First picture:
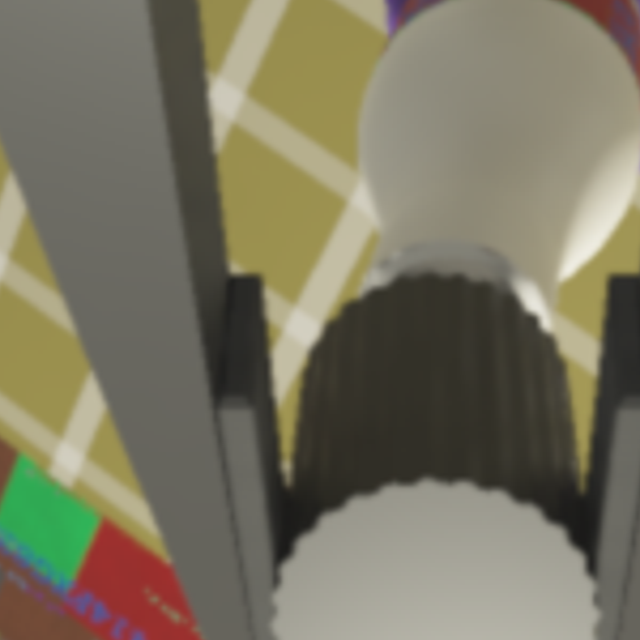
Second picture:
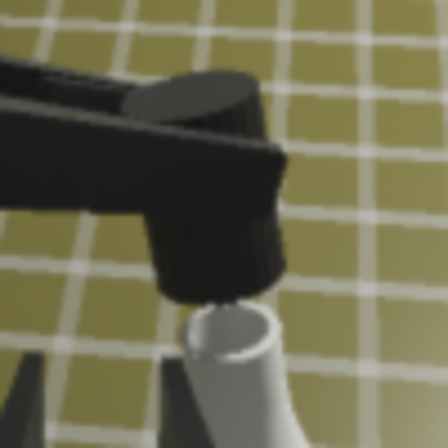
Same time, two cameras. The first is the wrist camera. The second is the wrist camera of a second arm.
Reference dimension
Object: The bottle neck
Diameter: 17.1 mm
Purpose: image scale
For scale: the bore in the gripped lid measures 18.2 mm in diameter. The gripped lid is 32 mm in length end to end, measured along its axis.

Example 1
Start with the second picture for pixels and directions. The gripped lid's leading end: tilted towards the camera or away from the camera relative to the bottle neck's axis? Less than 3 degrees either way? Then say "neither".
towards
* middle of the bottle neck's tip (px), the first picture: [450, 332]
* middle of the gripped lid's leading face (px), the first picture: [435, 394]
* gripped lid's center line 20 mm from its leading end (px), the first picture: [435, 527]
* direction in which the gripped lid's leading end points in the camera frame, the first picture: [0.00, -0.54, 0.84]
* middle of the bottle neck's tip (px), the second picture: [229, 329]
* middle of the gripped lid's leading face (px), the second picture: [221, 274]
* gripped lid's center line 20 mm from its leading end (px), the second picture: [201, 163]
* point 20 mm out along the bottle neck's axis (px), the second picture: [214, 231]
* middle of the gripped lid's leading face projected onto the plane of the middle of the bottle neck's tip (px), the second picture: [229, 329]
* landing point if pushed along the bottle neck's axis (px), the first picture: [450, 332]
